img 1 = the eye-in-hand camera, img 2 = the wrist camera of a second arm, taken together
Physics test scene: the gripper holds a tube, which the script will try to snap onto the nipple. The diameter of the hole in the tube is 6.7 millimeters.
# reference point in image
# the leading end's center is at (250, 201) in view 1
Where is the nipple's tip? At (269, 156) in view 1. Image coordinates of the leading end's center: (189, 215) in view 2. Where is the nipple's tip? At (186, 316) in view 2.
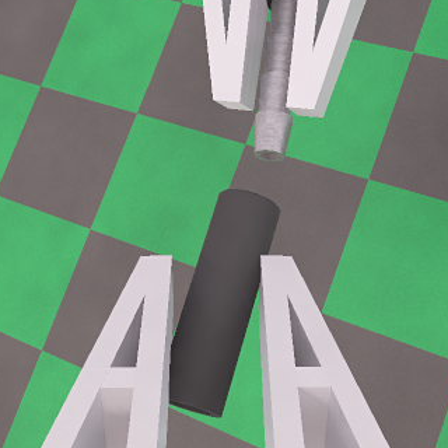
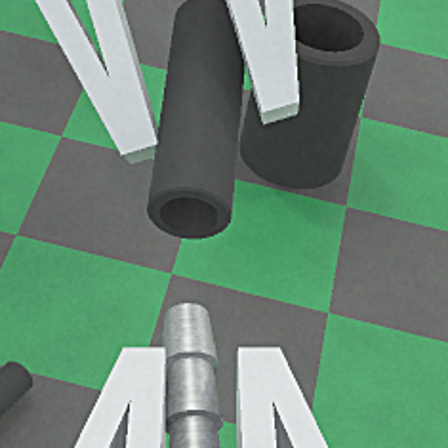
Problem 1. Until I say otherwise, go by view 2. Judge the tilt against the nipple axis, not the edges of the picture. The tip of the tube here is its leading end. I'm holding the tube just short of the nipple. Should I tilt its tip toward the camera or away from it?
Toward the camera.
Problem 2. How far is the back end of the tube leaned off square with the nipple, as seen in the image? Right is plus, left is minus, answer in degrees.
8°
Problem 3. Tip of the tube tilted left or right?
Left
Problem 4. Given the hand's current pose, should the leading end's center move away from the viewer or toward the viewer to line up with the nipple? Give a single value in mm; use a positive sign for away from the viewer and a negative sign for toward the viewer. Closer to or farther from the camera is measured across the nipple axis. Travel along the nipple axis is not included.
6
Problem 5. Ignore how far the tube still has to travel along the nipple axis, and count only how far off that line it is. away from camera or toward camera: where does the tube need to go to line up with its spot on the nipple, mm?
away from camera, 6 mm
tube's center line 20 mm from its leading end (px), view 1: (211, 329)
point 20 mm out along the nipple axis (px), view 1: (253, 277)
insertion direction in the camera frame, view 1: [0.14, -0.92, 0.36]
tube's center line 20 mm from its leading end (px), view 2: (204, 86)
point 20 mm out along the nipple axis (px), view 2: (178, 179)
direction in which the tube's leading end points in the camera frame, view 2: [-0.08, 0.80, -0.60]
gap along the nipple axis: 10 mm
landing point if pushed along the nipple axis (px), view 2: (193, 286)
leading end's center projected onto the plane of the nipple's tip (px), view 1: (258, 141)
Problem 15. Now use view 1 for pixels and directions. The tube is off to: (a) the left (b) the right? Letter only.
a
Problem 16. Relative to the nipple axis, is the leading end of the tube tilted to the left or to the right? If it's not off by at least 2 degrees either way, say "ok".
right
